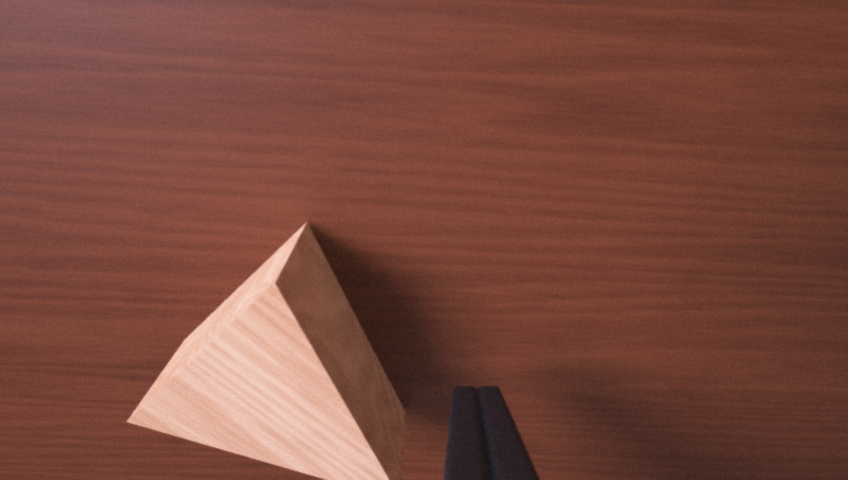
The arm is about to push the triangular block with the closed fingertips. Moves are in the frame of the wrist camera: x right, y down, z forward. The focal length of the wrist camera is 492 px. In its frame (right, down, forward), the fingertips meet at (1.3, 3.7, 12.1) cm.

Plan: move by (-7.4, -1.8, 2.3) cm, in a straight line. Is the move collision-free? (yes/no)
no
